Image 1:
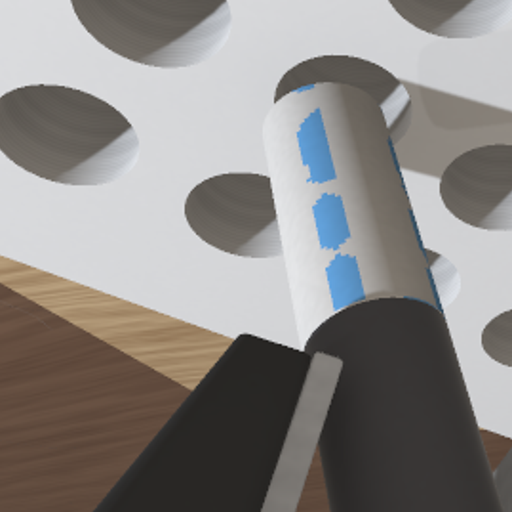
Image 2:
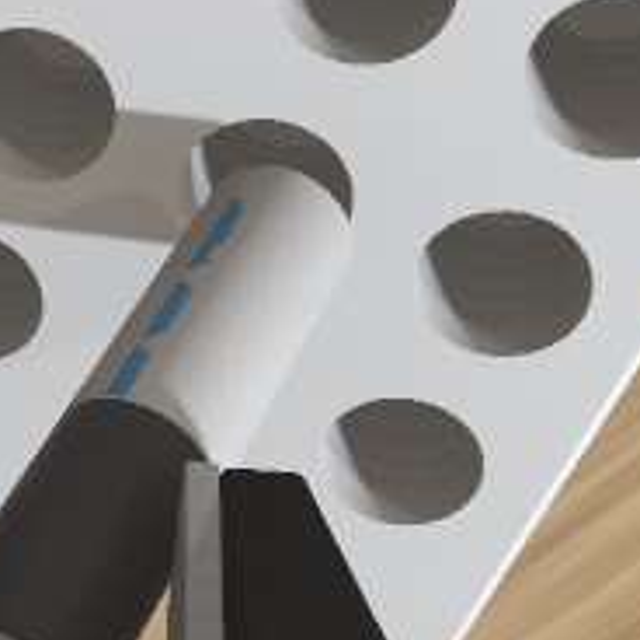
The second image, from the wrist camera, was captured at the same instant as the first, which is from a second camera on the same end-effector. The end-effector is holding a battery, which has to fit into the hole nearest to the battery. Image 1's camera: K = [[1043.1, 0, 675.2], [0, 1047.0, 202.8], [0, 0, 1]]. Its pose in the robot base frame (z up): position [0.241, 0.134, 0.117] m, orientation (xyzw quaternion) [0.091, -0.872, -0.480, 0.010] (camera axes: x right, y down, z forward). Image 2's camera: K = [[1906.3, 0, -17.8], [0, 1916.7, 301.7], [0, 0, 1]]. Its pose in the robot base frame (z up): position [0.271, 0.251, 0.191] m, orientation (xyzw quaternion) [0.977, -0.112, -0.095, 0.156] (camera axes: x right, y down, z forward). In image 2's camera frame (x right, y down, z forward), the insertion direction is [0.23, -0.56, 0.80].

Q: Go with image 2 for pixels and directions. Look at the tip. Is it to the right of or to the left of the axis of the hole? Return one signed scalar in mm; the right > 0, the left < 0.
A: +1
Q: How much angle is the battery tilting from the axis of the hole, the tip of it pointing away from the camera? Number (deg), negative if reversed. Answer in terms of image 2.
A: -7
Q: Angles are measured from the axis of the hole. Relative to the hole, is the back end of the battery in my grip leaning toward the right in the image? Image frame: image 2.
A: No
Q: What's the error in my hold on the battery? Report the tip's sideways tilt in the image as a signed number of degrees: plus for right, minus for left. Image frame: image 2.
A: 13°
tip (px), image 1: (324, 127)
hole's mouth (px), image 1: (344, 108)
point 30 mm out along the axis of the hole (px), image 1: (303, 378)
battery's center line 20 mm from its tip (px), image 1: (364, 291)
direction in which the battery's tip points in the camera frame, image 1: [-0.37, -0.68, 0.64]
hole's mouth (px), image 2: (265, 195)
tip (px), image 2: (281, 226)
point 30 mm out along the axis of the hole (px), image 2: (205, 462)
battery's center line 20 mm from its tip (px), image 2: (169, 408)
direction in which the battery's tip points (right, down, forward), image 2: [0.45, -0.59, 0.67]
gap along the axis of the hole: 3 mm
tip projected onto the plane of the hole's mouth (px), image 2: (286, 200)
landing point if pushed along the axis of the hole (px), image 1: (328, 102)
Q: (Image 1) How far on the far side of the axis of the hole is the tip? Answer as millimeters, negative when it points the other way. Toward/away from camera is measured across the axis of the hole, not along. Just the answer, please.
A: 0
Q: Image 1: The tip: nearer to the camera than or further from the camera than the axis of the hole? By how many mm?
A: 0 mm
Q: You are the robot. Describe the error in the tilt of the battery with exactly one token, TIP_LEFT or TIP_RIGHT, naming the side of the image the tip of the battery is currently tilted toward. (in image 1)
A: TIP_LEFT
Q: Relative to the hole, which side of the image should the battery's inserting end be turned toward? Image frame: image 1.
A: Right
